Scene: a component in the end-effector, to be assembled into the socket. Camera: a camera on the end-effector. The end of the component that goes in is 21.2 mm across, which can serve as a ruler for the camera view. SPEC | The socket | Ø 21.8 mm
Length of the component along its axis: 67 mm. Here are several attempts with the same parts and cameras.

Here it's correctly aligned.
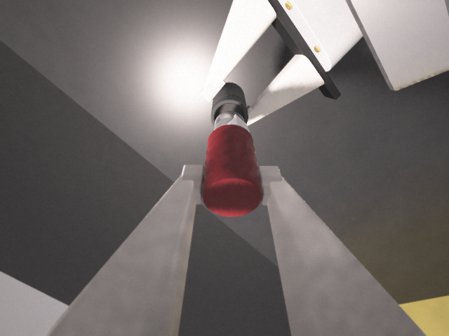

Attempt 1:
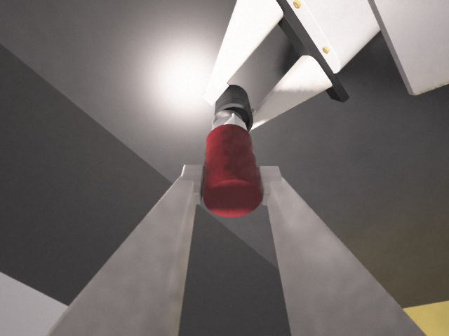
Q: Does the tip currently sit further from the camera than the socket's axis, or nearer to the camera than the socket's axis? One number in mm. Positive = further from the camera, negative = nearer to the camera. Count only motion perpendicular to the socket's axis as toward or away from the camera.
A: -0.4
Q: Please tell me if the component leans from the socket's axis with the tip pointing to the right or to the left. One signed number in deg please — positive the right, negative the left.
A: -2
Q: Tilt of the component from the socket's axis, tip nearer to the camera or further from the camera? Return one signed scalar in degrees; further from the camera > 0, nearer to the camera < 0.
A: -1
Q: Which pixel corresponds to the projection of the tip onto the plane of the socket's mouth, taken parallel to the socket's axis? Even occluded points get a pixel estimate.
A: (227, 122)
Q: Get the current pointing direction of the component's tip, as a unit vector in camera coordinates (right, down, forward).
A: [-0.02, -0.67, 0.75]

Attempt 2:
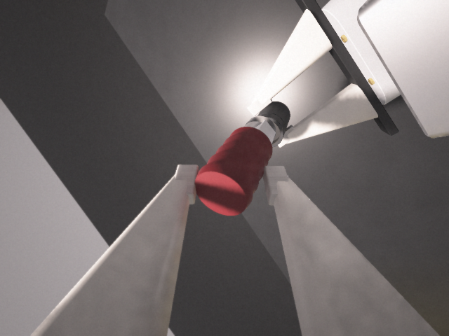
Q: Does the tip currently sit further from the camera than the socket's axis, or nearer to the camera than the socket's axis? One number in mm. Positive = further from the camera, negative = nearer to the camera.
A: -11.7
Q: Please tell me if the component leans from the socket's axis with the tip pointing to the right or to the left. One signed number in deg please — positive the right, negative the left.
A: 1
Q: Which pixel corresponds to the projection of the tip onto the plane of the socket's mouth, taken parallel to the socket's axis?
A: (267, 118)
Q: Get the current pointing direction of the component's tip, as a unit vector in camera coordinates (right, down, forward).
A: [0.40, -0.56, 0.72]

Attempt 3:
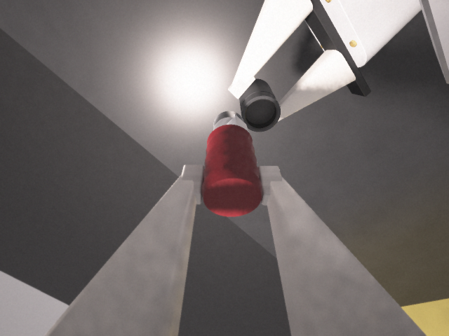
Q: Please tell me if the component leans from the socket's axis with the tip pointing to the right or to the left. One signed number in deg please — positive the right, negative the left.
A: -1
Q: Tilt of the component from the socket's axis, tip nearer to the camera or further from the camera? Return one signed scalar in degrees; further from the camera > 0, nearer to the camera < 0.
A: 0
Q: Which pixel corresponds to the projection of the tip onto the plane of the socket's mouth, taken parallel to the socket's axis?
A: (228, 119)
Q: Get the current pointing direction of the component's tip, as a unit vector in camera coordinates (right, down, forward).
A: [-0.01, -0.65, 0.76]

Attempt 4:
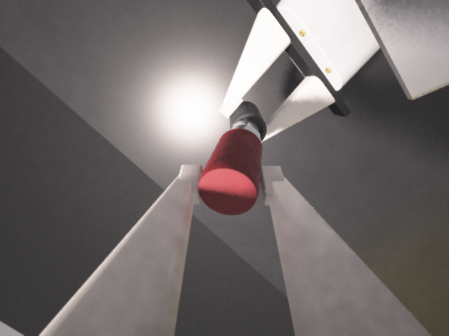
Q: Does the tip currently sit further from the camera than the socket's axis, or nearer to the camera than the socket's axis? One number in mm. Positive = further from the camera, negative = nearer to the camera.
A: -3.4
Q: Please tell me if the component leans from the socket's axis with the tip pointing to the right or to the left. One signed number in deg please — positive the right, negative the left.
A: 10
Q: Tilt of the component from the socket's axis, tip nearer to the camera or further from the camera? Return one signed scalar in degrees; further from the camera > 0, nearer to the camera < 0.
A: 3
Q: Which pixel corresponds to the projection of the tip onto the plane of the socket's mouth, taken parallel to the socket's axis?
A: (243, 128)
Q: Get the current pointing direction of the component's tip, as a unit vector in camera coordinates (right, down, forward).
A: [0.19, -0.52, 0.83]

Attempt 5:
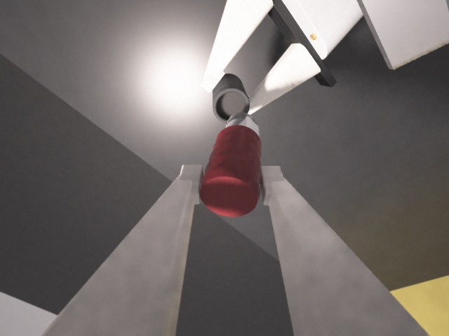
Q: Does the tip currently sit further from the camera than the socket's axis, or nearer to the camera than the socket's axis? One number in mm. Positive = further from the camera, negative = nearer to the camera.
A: 7.6
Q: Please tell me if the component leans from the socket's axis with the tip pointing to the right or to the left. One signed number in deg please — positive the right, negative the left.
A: 11
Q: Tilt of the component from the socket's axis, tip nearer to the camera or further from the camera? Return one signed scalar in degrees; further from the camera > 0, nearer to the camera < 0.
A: 4
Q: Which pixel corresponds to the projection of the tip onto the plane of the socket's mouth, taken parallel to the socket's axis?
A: (239, 115)
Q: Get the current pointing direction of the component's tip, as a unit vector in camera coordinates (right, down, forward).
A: [0.16, -0.63, 0.76]

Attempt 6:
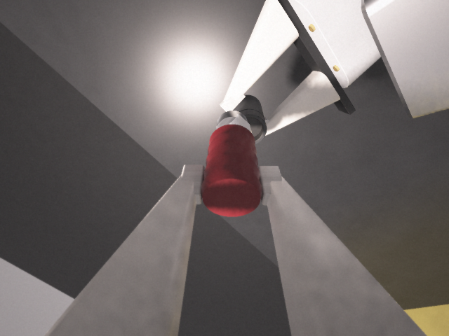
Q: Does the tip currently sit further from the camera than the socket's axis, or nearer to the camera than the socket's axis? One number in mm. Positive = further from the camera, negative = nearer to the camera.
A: -12.4
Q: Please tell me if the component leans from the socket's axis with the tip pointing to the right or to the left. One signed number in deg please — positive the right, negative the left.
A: 0
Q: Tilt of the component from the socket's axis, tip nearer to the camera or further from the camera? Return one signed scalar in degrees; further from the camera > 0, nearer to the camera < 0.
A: 0
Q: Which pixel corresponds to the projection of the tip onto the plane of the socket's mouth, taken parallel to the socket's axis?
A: (232, 117)
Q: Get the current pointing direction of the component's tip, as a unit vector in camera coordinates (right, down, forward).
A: [0.04, -0.66, 0.75]

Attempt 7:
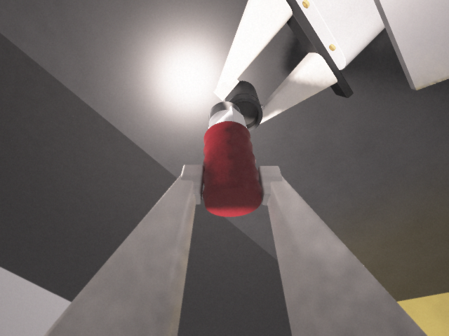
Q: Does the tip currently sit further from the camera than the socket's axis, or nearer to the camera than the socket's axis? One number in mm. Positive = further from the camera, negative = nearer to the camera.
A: -8.5
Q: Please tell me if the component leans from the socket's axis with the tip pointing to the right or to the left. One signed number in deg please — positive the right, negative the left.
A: -3
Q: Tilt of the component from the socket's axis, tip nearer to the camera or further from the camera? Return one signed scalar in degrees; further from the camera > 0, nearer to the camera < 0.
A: -9
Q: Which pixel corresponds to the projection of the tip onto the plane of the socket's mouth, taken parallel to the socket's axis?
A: (224, 107)
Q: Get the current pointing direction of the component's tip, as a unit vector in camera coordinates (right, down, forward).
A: [-0.05, -0.76, 0.64]
